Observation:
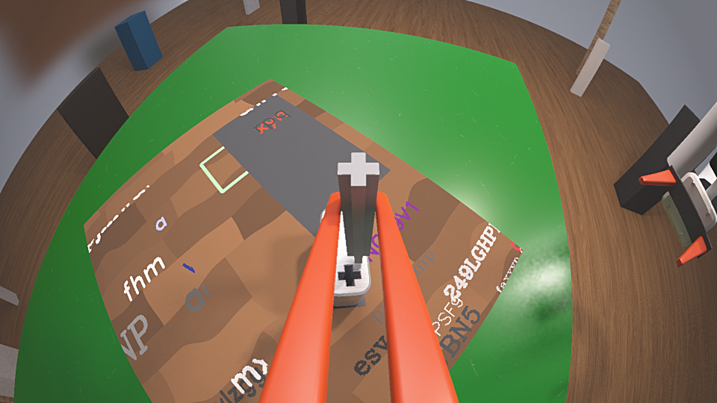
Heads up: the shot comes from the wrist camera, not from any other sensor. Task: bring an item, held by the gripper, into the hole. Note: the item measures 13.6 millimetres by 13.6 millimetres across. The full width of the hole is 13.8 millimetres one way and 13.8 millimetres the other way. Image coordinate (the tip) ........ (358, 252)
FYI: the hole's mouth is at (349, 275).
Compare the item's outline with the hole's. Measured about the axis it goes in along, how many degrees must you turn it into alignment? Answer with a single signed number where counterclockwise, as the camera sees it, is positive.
+6 degrees
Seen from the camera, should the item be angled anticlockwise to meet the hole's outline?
Yes
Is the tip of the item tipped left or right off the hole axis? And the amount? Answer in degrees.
right, 6°
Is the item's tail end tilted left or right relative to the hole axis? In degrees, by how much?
left, 6°
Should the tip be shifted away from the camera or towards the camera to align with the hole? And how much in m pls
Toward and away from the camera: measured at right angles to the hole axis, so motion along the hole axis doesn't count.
towards, 0.0128 m
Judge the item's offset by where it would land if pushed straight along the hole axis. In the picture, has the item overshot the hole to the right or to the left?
It has overshot to the right.
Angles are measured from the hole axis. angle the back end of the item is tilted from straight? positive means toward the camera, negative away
+4°
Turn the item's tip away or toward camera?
toward
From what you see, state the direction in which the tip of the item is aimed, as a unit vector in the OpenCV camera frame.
[0.00, 0.50, 0.87]
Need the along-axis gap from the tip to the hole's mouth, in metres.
0.0091 m
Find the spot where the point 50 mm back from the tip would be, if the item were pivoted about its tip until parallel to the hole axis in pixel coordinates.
(371, 212)
